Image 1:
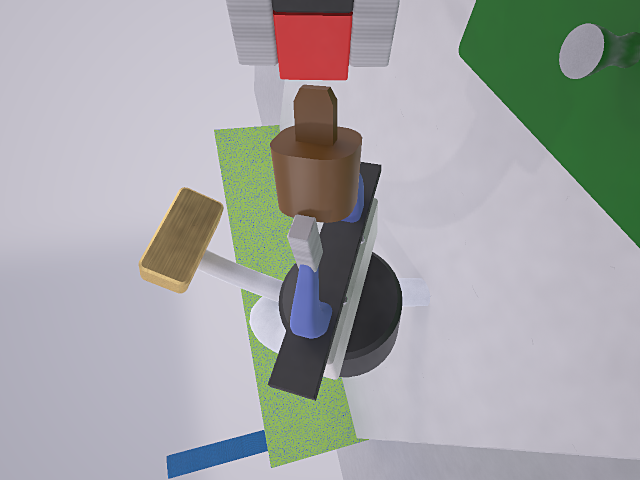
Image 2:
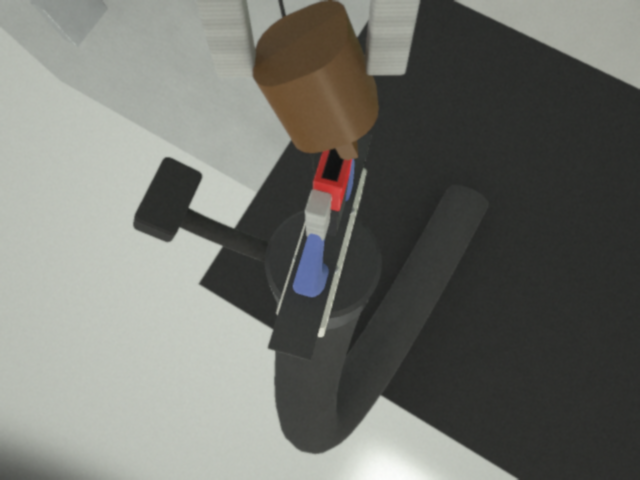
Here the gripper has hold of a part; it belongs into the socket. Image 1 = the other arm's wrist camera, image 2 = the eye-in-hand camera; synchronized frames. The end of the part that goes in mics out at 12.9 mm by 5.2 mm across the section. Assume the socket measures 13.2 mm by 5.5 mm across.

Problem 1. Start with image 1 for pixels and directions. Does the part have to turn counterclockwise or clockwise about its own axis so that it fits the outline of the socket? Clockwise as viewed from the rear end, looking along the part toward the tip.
clockwise
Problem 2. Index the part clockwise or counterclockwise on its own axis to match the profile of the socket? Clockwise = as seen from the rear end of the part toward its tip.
clockwise
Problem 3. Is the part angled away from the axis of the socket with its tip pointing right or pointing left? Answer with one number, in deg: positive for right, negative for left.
-1
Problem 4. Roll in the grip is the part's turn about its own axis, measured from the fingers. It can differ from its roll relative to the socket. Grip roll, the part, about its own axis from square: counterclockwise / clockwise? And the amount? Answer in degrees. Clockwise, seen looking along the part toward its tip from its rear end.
0°
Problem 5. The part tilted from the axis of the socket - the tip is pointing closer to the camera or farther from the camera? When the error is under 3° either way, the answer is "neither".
farther
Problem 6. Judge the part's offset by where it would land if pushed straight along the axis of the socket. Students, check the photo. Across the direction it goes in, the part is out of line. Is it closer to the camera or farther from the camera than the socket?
Farther
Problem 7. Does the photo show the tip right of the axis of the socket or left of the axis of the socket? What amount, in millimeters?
right, 0.2 mm
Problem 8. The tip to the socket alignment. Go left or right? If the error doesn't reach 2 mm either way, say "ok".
ok
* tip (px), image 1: [315, 87]
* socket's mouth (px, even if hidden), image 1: [314, 67]
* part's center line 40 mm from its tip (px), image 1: [318, 198]
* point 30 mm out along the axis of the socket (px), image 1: [315, 141]
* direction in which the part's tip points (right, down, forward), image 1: [-0.02, -0.79, -0.61]
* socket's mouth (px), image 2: [334, 163]
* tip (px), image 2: [352, 148]
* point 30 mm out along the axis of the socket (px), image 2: [338, 108]
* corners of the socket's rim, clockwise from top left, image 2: [331, 147], [345, 150], [336, 181], [321, 177]
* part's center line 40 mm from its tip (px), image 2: [300, 45]
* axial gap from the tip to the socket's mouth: 11.8 mm
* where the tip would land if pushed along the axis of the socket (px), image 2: [349, 167]
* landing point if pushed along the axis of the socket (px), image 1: [314, 53]
